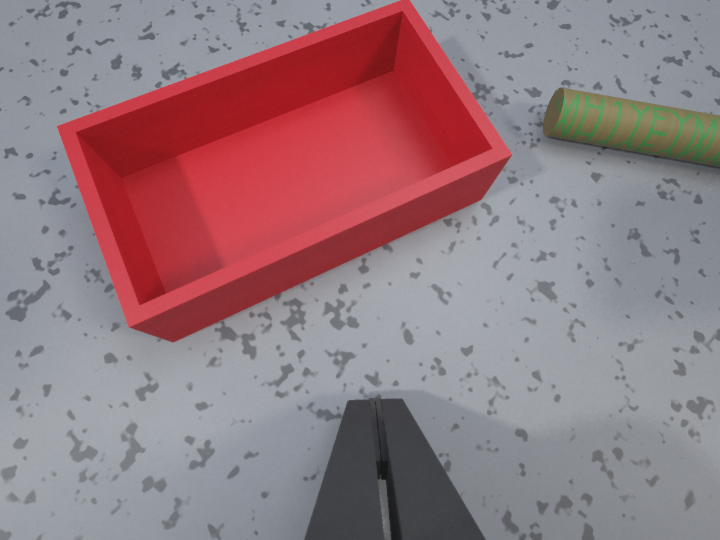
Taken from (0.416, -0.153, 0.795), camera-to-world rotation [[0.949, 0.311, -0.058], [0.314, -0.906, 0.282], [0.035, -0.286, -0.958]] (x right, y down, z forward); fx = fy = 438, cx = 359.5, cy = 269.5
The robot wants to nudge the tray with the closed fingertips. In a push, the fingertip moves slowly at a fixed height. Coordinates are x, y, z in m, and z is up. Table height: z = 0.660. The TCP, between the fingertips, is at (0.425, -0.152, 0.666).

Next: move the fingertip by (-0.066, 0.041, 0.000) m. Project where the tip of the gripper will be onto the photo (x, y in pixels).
(214, 210)

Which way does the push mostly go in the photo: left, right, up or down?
up

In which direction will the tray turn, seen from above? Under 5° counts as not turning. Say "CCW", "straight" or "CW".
CW

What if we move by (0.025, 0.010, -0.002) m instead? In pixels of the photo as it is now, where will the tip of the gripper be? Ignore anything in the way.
(466, 402)
